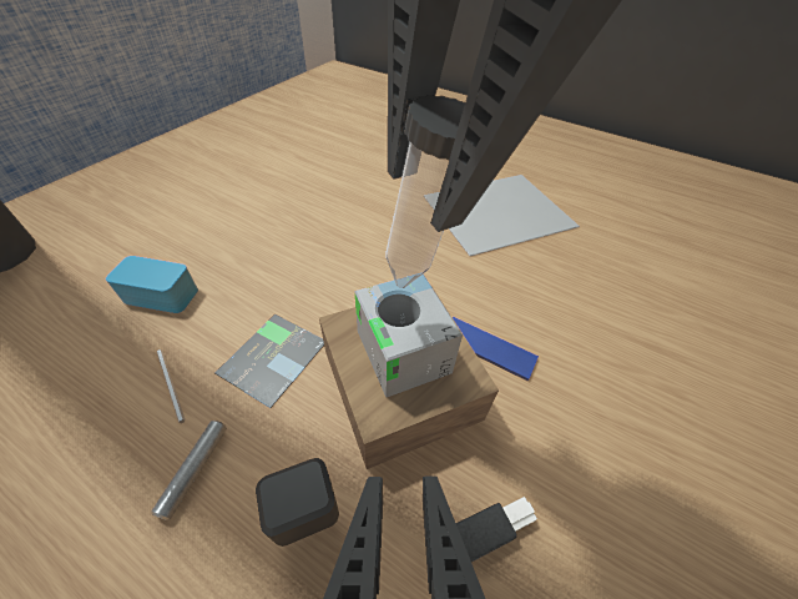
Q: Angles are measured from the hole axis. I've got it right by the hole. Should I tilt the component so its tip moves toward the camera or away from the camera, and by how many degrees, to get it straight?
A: Tip toward the camera, 3°
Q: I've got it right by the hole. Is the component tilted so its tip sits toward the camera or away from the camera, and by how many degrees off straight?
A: Tip away from the camera, 3°
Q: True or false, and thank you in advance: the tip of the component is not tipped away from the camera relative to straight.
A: False
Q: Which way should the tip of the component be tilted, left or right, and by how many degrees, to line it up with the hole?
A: Right, 8 degrees
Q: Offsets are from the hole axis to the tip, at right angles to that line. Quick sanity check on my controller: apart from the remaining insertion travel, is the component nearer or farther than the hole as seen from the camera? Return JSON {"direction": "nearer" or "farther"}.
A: {"direction": "nearer"}
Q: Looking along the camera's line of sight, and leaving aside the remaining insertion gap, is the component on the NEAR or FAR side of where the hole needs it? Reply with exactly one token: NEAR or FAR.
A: NEAR
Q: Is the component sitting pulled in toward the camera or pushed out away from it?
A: Pulled in toward the camera, 6.1 mm.
